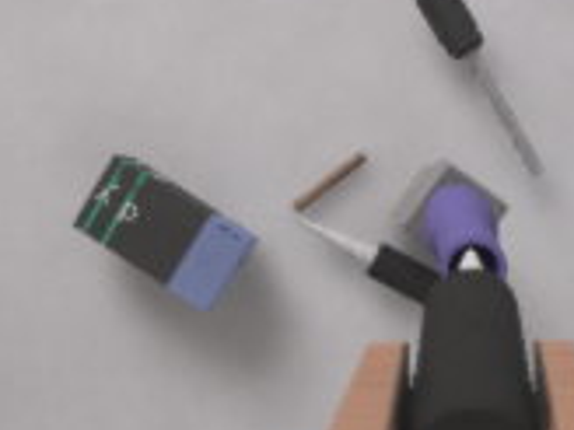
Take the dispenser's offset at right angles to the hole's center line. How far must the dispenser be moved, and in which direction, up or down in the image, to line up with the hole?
3.5 mm down
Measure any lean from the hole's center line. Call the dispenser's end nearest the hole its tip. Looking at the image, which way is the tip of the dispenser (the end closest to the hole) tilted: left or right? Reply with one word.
right
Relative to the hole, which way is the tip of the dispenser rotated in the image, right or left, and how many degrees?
Right, 3 degrees
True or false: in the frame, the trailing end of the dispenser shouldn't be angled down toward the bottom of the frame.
True
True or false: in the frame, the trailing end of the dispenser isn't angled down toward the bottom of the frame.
False
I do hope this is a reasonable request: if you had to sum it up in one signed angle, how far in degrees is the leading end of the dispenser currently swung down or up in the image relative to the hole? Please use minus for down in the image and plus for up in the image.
+5°
